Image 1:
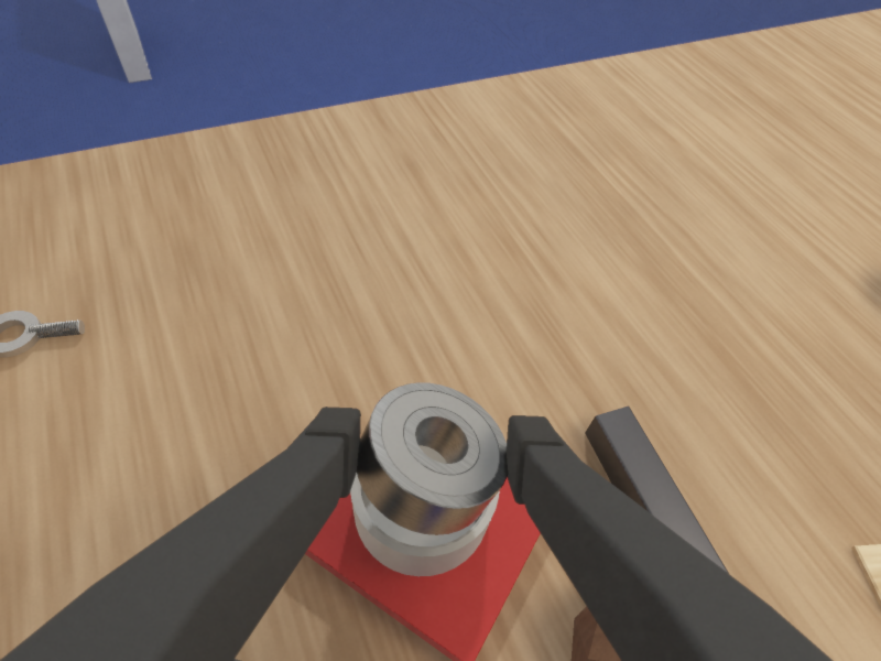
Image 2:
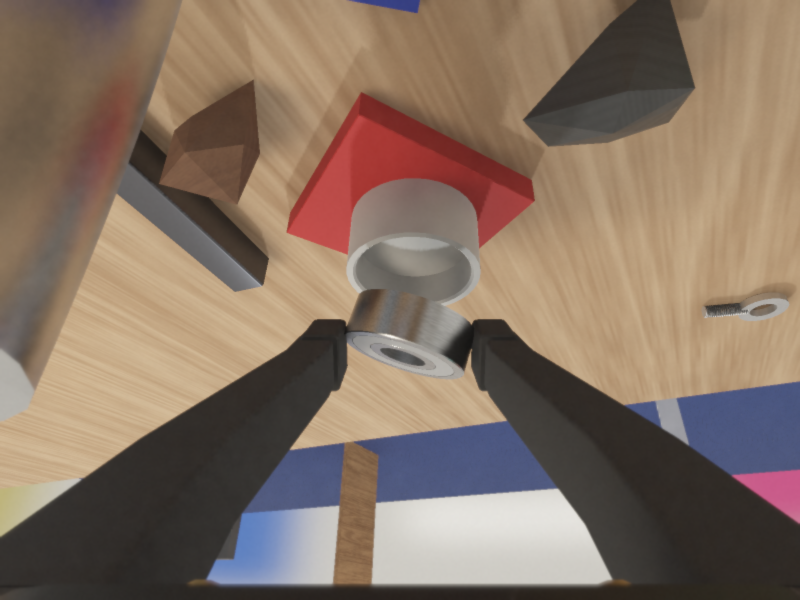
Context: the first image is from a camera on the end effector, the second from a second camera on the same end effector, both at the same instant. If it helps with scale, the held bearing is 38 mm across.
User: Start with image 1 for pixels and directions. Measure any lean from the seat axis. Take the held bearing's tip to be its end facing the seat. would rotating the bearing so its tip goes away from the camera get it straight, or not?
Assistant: yes
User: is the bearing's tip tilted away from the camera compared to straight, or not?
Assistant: no
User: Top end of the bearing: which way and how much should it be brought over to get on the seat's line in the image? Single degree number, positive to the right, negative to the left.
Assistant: -15.6°
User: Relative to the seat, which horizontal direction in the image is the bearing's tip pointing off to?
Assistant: Left
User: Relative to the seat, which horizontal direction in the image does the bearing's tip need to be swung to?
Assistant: Right
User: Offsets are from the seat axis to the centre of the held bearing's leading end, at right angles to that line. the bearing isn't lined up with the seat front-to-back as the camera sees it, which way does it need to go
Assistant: back, away from the camera
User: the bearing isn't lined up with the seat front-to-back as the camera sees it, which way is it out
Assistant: forward, toward the camera
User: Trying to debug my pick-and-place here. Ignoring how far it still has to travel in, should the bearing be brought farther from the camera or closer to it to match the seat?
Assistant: Farther
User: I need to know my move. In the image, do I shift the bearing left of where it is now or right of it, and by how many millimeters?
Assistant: Right of it, 1 mm
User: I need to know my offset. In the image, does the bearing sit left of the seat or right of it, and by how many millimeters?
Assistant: Left of it, 1 mm
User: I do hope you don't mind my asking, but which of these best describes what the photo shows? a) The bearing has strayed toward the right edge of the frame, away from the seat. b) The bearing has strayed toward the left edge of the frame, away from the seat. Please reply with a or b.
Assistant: b
